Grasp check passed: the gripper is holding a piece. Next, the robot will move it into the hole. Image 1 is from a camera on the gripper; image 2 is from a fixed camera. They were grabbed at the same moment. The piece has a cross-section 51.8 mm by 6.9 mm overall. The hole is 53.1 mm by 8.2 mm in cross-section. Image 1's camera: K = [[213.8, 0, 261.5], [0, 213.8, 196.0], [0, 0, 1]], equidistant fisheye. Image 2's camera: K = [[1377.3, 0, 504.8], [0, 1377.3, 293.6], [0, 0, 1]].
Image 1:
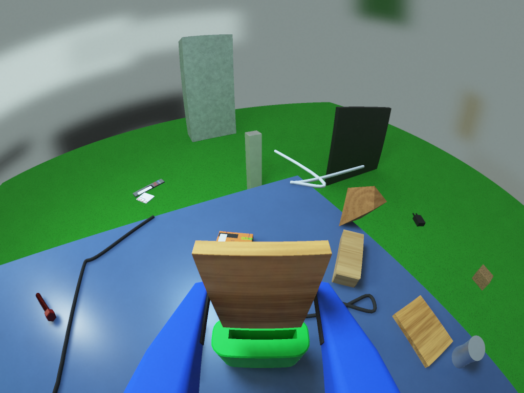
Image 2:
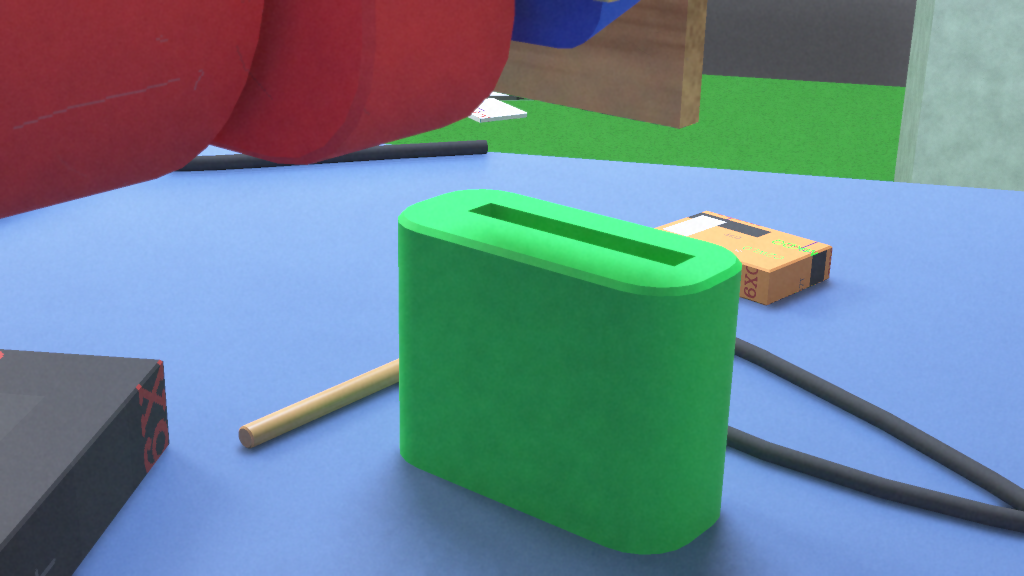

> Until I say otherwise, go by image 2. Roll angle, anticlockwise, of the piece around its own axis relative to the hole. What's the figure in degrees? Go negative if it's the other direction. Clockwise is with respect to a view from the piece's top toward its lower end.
0
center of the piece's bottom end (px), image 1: [262, 324]
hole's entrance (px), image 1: [262, 335]
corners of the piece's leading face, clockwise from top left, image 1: [223, 318], [300, 318], [301, 327], [222, 327]
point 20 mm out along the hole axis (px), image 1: [262, 327]
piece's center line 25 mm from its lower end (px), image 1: [262, 310]
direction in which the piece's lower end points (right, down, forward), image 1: [0.00, 0.81, 0.59]
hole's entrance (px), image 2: [576, 232]
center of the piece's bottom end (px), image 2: [579, 104]
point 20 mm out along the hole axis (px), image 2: [580, 139]
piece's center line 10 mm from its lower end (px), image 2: [581, 55]
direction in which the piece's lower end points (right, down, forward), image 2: [-0.02, 0.93, 0.36]
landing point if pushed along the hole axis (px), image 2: [573, 232]
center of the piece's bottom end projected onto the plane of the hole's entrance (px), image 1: [262, 335]

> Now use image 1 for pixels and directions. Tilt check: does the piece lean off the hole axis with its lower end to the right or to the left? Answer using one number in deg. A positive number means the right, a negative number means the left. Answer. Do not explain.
0
